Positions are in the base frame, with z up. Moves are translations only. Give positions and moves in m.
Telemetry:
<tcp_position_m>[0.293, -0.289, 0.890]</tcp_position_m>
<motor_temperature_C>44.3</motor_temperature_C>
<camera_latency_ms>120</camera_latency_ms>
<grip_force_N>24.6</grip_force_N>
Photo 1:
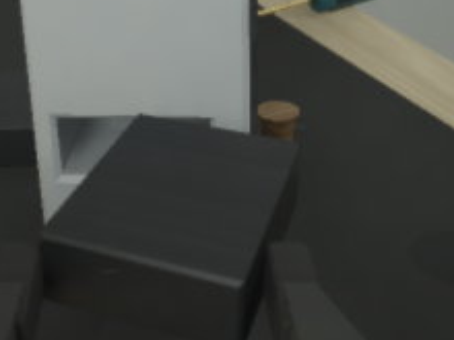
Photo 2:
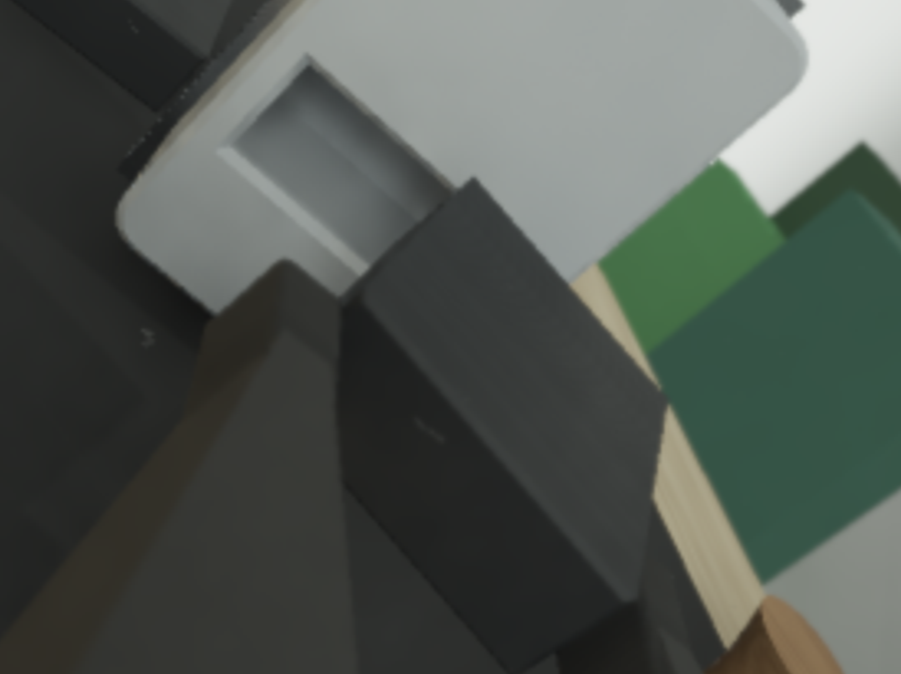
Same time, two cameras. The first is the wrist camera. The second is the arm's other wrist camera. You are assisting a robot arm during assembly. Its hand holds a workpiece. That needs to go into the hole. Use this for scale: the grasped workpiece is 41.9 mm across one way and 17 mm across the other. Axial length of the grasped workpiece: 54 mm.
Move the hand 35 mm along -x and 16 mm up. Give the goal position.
[0.258, -0.289, 0.906]
